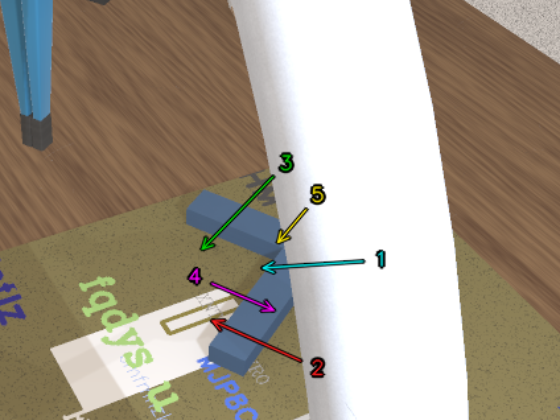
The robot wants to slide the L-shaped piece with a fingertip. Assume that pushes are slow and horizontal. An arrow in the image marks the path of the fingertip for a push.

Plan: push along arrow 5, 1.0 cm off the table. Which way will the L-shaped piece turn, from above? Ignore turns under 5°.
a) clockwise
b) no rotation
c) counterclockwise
b
